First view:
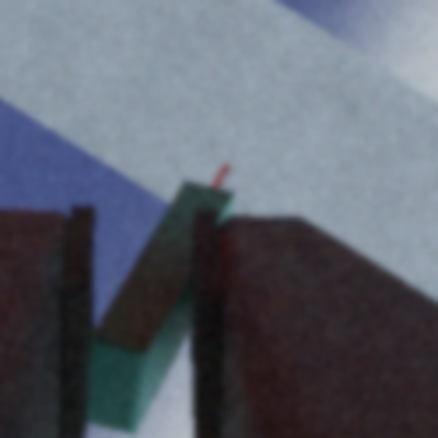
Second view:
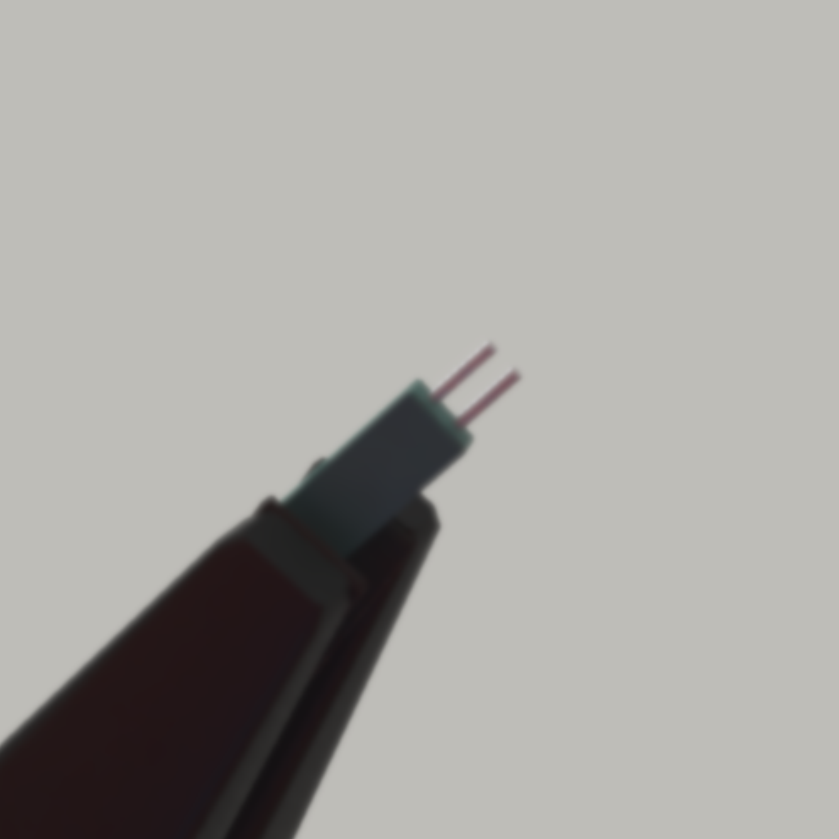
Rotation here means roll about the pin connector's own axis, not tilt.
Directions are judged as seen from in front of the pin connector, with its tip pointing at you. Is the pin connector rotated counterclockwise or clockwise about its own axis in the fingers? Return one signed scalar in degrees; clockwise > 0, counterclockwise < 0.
-6.5
